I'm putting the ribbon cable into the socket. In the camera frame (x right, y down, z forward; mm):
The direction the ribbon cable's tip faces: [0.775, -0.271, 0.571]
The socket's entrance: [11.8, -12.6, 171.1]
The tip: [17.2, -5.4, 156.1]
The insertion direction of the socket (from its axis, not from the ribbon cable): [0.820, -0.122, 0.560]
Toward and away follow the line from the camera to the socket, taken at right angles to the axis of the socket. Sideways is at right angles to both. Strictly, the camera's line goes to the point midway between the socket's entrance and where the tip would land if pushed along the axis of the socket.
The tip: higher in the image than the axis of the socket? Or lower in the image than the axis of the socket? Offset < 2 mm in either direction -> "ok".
Lower
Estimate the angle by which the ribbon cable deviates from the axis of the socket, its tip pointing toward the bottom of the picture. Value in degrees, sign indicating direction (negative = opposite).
-9
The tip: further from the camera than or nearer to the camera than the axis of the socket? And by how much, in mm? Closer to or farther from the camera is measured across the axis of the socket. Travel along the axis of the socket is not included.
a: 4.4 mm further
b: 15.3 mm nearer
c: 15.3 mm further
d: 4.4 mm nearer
b
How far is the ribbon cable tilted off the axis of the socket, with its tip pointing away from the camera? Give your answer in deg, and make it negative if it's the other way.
2
